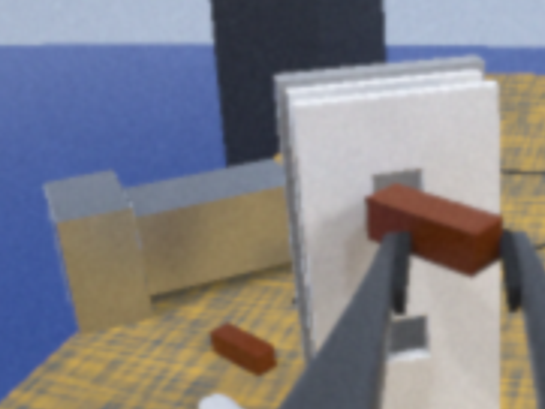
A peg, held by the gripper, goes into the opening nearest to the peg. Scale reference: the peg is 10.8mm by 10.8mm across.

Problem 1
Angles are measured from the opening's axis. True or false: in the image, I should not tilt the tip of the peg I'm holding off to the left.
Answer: True

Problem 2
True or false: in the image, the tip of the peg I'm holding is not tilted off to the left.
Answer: False

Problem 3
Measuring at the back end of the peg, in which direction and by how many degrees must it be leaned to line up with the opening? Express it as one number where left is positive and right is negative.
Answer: +34°

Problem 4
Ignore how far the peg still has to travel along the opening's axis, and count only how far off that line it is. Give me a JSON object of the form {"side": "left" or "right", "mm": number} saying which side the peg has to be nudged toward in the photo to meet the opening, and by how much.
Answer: {"side": "right", "mm": 6}

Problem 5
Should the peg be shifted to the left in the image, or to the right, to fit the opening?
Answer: It should be shifted to the right.

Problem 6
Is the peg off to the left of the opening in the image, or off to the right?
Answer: It's off to the left.
